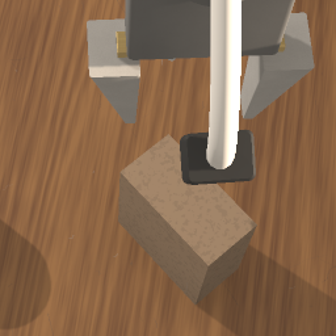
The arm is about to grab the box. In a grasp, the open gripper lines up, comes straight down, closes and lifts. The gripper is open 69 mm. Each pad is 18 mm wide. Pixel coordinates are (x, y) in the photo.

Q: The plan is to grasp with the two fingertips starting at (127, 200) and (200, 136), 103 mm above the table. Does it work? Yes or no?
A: No
